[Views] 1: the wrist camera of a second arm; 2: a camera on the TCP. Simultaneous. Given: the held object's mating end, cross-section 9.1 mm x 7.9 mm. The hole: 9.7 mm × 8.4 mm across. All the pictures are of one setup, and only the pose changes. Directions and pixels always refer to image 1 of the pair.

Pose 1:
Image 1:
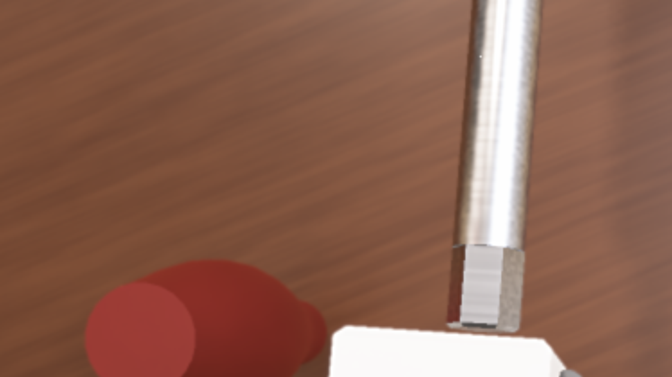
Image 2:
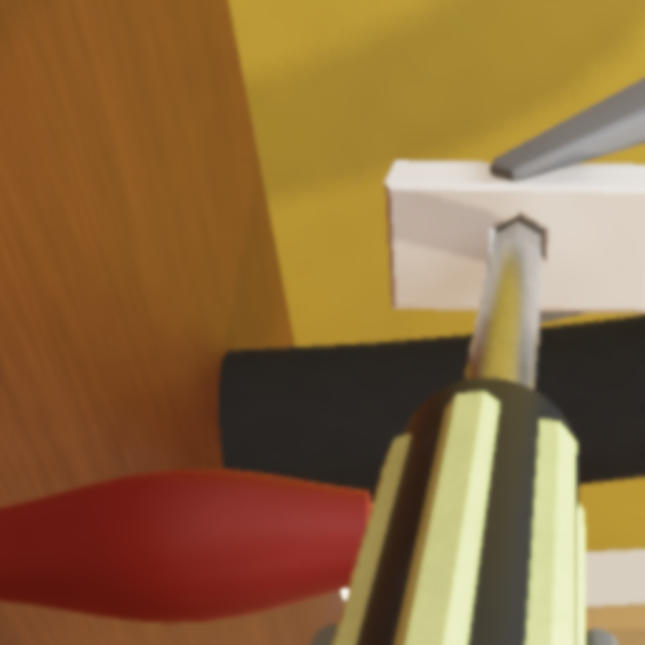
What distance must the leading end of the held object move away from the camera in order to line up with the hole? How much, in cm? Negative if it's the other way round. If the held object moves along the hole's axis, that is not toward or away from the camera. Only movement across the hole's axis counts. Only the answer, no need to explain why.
0.00
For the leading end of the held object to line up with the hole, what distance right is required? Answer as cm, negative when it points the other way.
0.00
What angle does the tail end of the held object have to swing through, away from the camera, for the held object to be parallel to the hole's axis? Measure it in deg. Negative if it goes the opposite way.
0
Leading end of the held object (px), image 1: (482, 330)
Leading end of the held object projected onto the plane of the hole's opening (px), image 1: (480, 348)
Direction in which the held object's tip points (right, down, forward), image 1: [-0.07, 0.99, -0.08]

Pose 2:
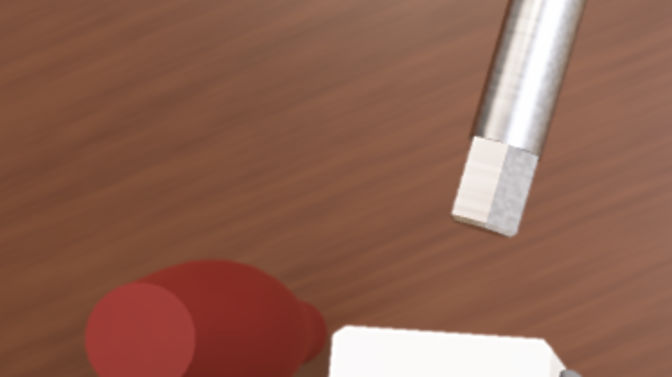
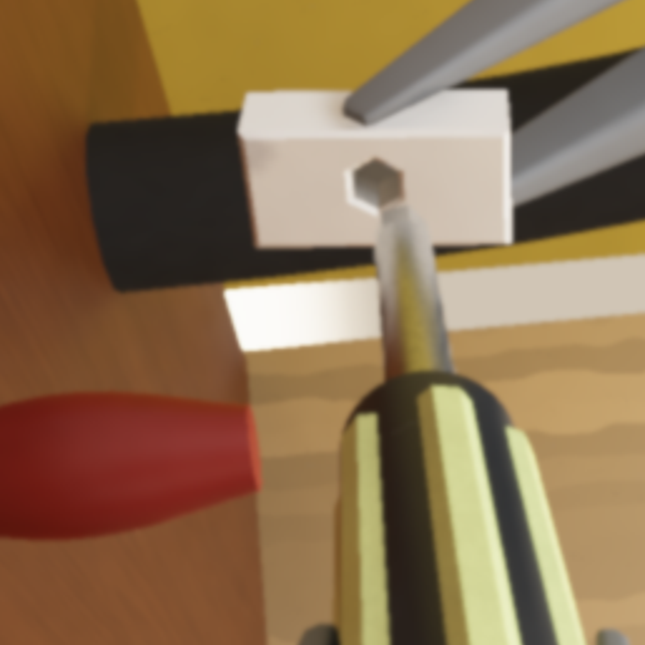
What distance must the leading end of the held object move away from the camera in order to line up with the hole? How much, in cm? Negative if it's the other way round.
0.45
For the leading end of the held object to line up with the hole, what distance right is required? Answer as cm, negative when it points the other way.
0.11
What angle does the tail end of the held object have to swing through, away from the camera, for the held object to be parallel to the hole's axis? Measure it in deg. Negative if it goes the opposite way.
6
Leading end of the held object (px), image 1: (481, 229)
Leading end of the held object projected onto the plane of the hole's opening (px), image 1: (472, 345)
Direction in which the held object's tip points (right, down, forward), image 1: [-0.28, 0.96, 0.01]

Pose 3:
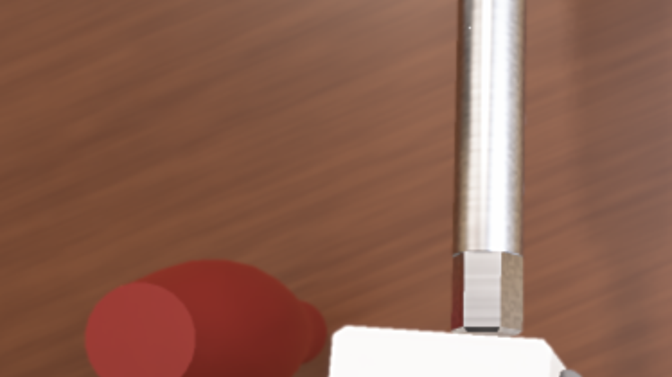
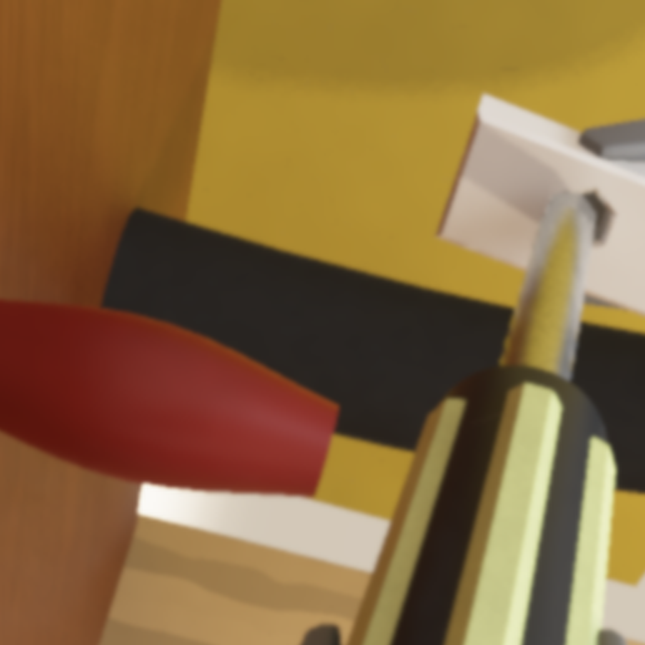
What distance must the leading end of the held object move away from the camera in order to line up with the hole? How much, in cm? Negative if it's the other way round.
-0.25
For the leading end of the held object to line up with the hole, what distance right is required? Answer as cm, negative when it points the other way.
-0.06
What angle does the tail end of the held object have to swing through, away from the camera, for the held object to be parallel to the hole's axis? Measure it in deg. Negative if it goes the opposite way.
-3
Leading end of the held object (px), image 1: (486, 334)
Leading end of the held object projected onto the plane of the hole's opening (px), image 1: (485, 349)
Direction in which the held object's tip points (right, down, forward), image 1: [-0.01, 0.99, -0.13]
